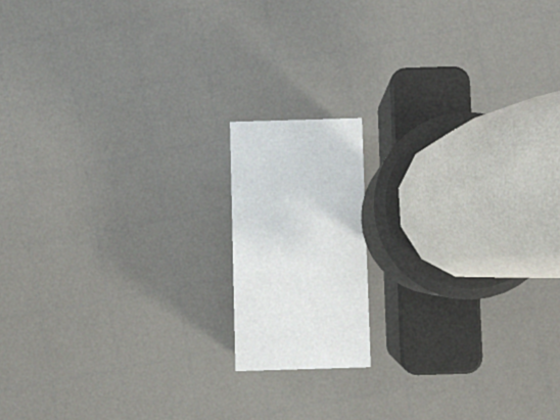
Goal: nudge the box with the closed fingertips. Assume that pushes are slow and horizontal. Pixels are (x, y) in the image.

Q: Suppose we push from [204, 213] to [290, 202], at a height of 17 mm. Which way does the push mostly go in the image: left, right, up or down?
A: right

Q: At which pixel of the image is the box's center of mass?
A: [299, 244]

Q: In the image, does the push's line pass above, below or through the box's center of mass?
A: Above it

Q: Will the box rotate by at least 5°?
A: Yes
